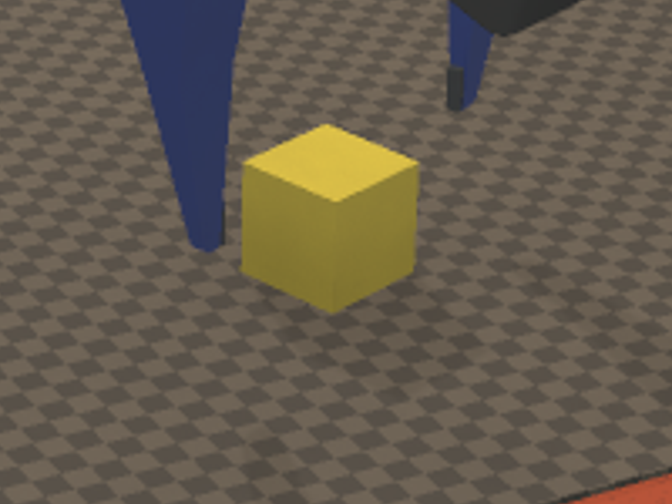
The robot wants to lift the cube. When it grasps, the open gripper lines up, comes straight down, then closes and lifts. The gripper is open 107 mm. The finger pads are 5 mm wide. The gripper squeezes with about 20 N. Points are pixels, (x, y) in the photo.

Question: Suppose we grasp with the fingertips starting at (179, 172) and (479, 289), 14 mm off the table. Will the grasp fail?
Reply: No.
